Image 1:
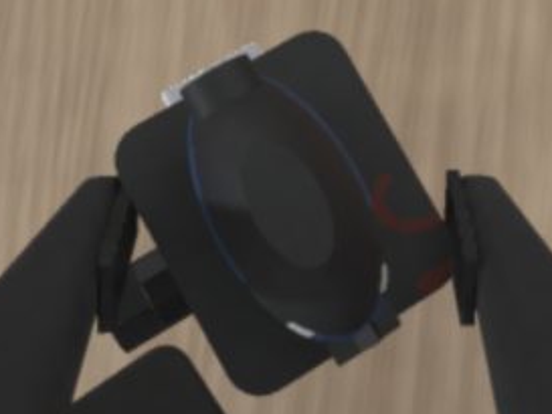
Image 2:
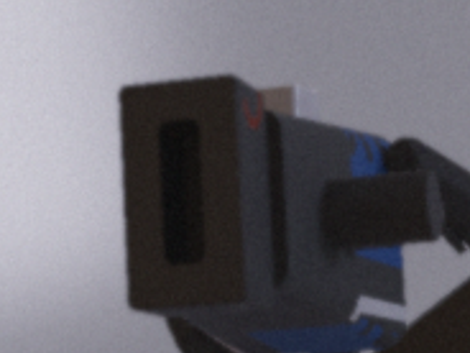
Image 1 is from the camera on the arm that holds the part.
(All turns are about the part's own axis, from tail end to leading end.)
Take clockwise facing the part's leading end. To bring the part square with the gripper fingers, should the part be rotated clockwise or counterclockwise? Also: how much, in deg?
counterclockwise, 31 degrees

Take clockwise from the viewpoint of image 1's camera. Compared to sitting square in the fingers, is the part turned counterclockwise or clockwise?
counterclockwise

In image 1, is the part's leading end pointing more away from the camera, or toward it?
away

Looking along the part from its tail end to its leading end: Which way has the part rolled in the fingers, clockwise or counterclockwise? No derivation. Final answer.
counterclockwise

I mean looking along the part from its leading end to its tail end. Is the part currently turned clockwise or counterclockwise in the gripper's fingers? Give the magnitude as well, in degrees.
clockwise, 31 degrees
